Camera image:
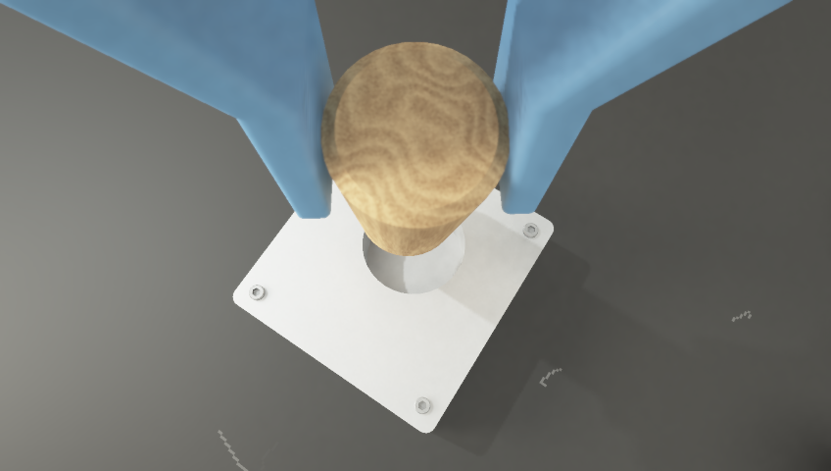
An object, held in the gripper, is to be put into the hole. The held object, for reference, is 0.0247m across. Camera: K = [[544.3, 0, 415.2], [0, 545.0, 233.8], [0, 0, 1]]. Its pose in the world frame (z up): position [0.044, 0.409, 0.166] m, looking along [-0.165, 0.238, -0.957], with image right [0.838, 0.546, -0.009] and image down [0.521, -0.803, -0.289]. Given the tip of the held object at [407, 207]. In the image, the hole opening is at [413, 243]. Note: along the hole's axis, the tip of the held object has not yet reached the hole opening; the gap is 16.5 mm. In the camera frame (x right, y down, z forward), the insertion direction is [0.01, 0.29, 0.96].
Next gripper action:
Tilt the object's tail end 11.4 deg further from the camera, pivoting on its bottom. Shift the object 4.7 mm nearer to the camera. Then push it straight in.
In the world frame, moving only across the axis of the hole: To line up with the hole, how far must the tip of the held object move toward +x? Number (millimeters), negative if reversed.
3.6
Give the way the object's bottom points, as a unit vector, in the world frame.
[-0.14, 0.14, -0.98]
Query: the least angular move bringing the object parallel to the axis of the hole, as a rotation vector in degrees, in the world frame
[-8, -8, 0]
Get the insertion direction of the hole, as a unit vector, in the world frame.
[0.00, 0.00, -1.00]
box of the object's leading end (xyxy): [366, 167, 448, 248]
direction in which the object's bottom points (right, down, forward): [-0.03, 0.10, 0.99]
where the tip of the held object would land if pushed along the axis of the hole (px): [409, 227]
